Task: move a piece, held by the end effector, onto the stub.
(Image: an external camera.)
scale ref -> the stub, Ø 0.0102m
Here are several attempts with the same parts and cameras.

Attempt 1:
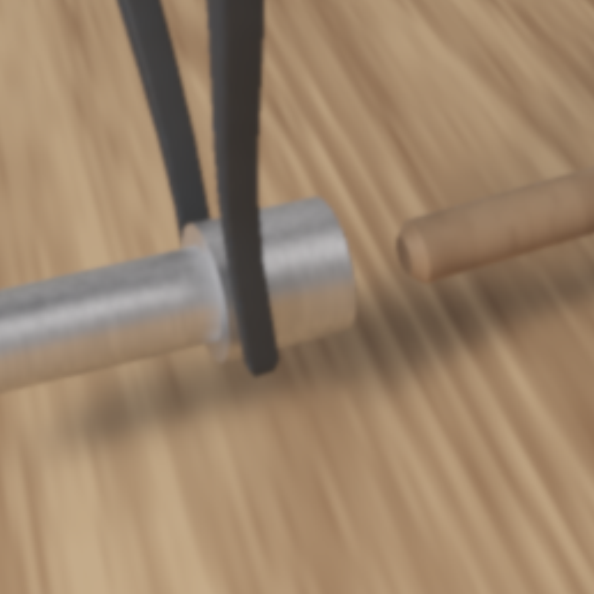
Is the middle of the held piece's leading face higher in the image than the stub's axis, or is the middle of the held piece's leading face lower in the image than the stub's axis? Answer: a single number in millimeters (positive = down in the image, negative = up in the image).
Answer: -1.8

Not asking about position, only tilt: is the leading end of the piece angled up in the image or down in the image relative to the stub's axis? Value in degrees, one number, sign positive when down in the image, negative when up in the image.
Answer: 3

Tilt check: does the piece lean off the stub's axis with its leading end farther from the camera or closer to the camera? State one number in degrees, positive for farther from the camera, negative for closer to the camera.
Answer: 2
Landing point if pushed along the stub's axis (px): [400, 243]
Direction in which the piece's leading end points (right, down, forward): [0.91, -0.22, 0.35]

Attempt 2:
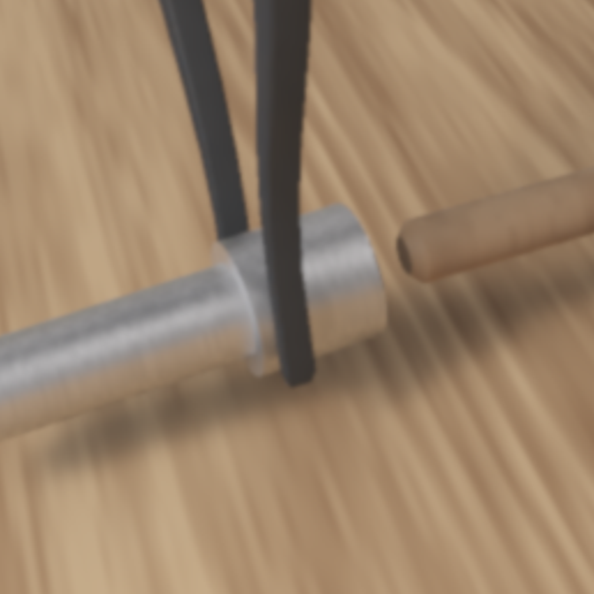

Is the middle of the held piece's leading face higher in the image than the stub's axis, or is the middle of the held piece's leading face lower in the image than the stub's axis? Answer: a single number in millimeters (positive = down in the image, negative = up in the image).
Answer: 0.1

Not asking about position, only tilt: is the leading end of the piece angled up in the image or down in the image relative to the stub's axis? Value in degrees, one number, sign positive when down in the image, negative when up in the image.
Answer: -2

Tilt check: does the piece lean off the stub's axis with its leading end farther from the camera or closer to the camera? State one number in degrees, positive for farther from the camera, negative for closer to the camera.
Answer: -1

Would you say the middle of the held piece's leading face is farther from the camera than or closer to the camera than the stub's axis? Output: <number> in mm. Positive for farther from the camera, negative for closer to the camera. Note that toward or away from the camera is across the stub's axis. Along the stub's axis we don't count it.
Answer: -0.1
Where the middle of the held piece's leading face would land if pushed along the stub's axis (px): [404, 255]
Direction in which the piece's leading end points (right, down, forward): [0.90, -0.31, 0.30]

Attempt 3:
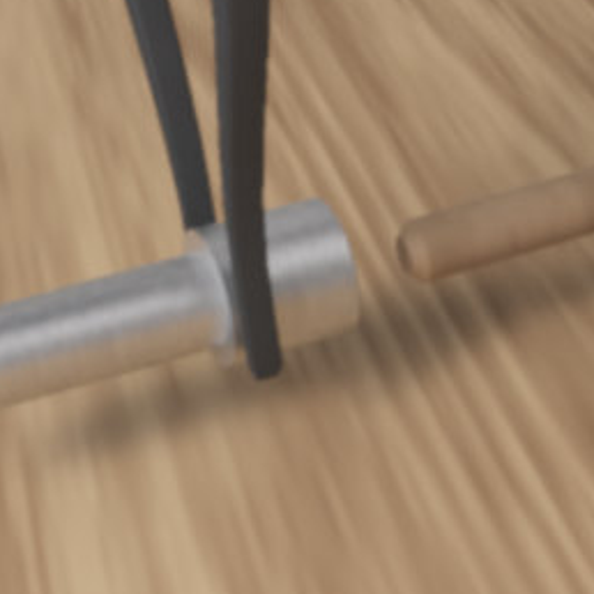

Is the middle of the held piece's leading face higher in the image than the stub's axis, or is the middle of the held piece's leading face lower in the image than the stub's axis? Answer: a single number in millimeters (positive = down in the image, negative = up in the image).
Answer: -1.7

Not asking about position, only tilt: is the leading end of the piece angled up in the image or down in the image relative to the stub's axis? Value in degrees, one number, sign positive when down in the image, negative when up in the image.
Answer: 1

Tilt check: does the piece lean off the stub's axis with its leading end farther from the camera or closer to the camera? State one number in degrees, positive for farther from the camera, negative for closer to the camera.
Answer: 2
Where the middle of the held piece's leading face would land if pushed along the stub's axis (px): [400, 244]
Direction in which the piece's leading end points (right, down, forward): [0.90, -0.26, 0.35]

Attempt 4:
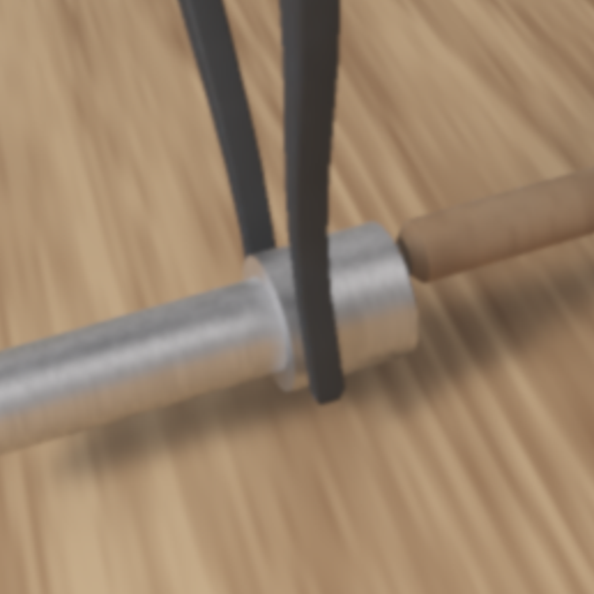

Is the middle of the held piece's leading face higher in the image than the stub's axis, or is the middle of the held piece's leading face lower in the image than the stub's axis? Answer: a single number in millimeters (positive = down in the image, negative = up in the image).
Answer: 4.2

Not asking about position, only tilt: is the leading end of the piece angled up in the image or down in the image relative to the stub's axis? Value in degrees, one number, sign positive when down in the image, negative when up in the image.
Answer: 0

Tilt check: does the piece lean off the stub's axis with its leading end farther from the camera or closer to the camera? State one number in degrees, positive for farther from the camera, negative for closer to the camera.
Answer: 0

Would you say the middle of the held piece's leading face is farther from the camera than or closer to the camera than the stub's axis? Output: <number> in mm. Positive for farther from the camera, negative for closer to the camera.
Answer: -0.4
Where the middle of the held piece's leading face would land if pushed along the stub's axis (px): [412, 281]
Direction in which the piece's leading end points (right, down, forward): [0.91, -0.27, 0.32]

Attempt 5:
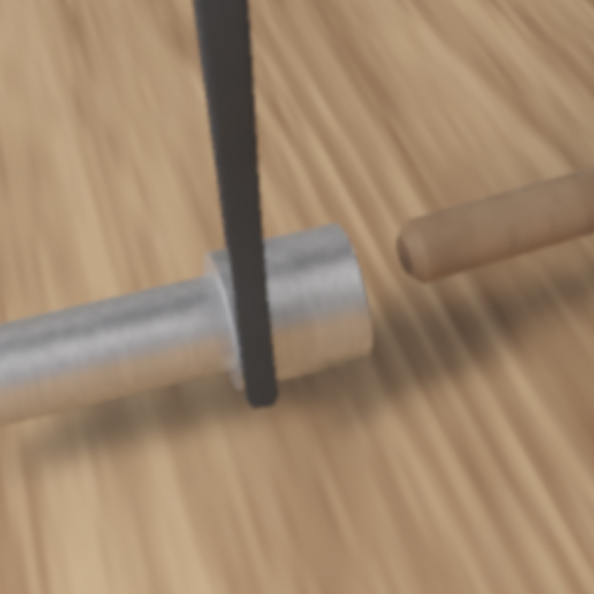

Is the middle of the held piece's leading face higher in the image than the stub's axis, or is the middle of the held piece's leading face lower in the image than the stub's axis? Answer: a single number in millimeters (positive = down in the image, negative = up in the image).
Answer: 2.9

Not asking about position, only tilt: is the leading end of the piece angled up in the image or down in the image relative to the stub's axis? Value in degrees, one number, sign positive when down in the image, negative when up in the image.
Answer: 3

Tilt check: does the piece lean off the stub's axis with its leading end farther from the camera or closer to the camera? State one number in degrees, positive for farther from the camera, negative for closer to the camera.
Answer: -5

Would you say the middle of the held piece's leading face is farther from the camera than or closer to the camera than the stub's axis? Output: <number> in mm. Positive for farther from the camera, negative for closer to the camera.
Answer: -2.5
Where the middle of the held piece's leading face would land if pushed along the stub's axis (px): [413, 272]
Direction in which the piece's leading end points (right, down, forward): [0.94, -0.23, 0.23]

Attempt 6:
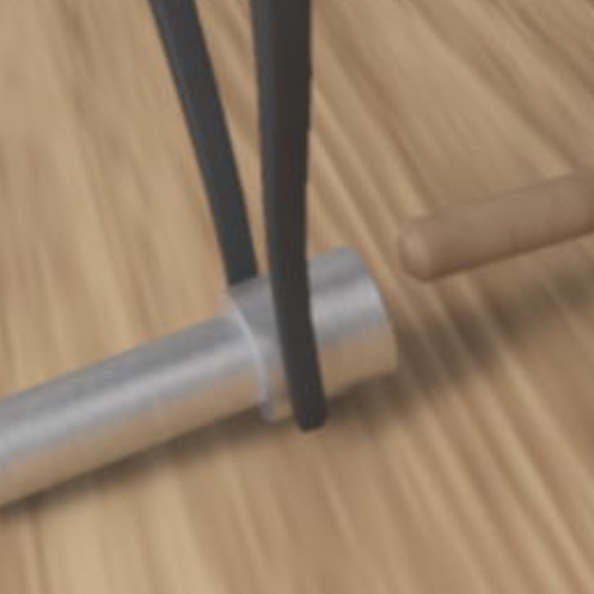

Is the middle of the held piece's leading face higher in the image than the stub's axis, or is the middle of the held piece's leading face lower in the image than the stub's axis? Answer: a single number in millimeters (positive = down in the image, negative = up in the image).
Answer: 6.3

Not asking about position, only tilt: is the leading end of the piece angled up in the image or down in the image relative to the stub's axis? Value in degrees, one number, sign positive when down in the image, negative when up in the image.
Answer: -5

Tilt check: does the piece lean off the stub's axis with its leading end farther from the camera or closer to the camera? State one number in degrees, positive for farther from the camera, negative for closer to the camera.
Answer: -3

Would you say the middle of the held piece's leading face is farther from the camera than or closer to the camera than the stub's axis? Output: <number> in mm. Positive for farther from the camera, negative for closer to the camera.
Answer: -1.5
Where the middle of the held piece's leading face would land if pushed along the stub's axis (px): [418, 294]
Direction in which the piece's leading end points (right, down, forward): [0.90, -0.35, 0.27]

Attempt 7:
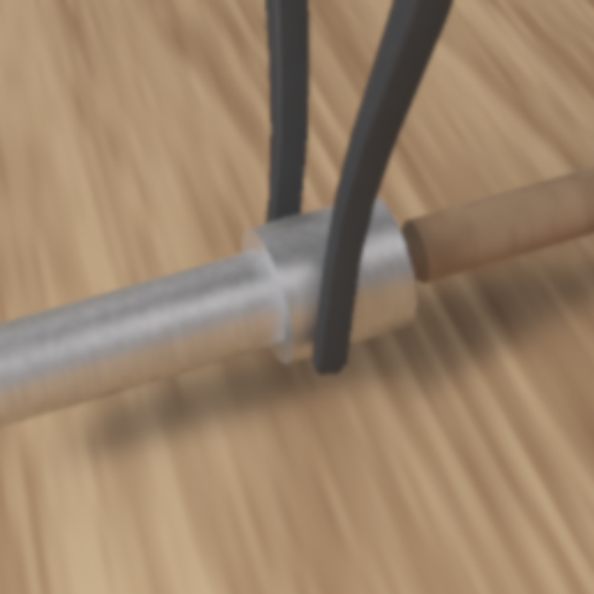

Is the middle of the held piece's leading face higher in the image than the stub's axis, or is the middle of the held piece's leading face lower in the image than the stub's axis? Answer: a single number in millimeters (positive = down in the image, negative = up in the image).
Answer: 0.1

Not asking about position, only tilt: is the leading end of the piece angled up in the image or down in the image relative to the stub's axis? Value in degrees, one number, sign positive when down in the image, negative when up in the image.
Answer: 0

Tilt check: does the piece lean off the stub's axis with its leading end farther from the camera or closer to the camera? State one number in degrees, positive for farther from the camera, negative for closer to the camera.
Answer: 0

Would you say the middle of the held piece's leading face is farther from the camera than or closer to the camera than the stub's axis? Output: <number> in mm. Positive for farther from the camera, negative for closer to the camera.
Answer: 0.0
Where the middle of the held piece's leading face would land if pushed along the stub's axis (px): [403, 255]
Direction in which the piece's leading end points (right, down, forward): [0.91, -0.28, 0.31]

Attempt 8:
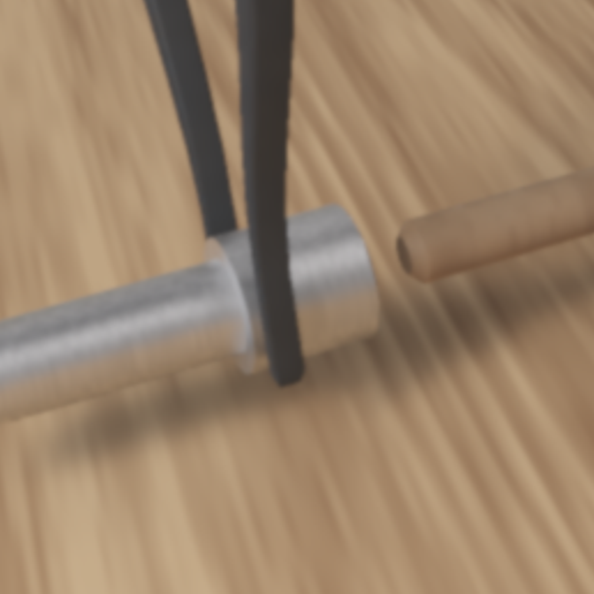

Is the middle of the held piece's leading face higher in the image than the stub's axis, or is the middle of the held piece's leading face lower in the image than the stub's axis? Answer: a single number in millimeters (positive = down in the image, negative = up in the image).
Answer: 0.0

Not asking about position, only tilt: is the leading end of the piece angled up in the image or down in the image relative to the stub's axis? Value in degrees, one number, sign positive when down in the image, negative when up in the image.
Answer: 0

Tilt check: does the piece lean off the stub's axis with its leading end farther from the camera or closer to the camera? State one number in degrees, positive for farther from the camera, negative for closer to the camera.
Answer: 0

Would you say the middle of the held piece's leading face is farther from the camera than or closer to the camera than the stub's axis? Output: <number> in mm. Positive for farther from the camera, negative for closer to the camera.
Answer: 0.0
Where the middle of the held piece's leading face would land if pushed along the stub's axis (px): [403, 255]
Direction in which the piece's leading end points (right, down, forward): [0.91, -0.27, 0.32]
